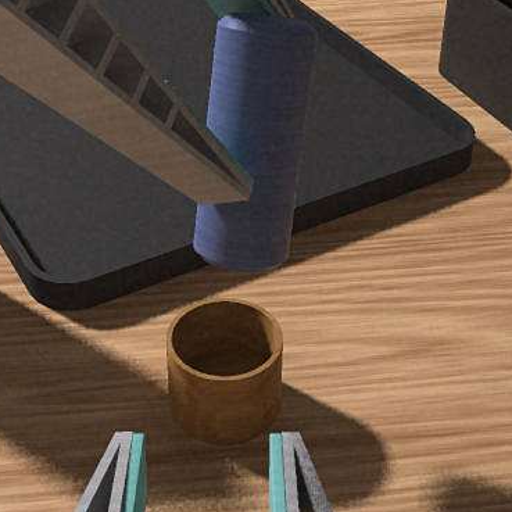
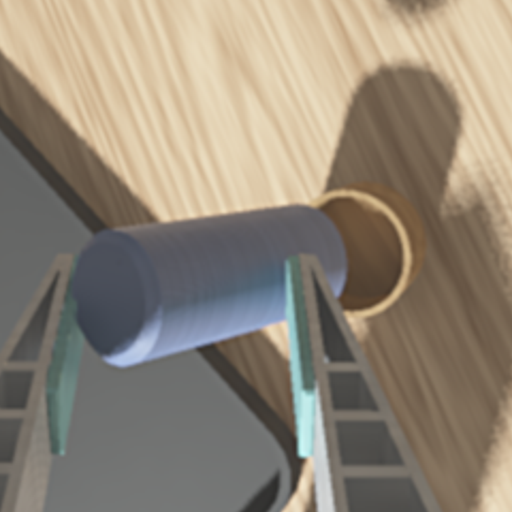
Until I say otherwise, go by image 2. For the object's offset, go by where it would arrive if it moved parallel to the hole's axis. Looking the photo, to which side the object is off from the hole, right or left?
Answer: Left

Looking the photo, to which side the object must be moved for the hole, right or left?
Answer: Right

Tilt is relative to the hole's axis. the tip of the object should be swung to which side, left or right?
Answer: left

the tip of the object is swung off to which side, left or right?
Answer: right

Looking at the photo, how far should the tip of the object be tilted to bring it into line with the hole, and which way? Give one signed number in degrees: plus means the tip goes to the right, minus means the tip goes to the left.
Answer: -21°

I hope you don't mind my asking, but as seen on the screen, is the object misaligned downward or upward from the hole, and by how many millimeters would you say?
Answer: Upward, 2.9 mm
